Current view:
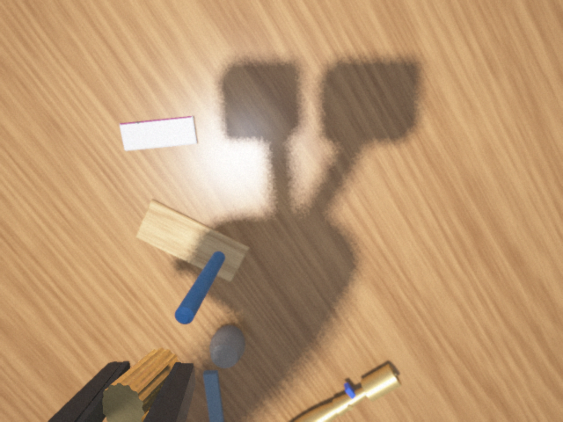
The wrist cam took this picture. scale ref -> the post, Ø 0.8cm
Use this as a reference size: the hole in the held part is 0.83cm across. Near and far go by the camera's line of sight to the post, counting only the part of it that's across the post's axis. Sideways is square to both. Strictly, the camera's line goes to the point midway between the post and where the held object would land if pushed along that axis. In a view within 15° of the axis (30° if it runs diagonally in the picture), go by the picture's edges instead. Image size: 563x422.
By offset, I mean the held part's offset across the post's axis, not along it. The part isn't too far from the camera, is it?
Yes, it is.
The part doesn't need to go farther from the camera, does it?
No, it doesn't.
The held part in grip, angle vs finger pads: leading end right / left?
right
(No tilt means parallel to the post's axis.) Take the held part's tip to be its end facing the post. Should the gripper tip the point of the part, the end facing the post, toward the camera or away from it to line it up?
Toward the camera
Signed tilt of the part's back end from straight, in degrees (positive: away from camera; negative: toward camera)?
-3.4°
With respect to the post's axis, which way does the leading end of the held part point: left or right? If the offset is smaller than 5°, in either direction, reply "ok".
right
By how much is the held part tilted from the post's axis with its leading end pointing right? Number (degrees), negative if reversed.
14.1
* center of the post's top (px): [182, 318]
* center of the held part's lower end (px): [163, 367]
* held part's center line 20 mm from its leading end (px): [123, 406]
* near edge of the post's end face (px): [184, 314]
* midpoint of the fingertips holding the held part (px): [154, 369]
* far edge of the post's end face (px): [180, 322]
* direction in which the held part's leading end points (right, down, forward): [0.21, -0.05, 0.98]
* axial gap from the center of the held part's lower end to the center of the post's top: 18 mm
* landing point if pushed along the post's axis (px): [180, 336]
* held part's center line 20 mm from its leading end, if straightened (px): [136, 418]
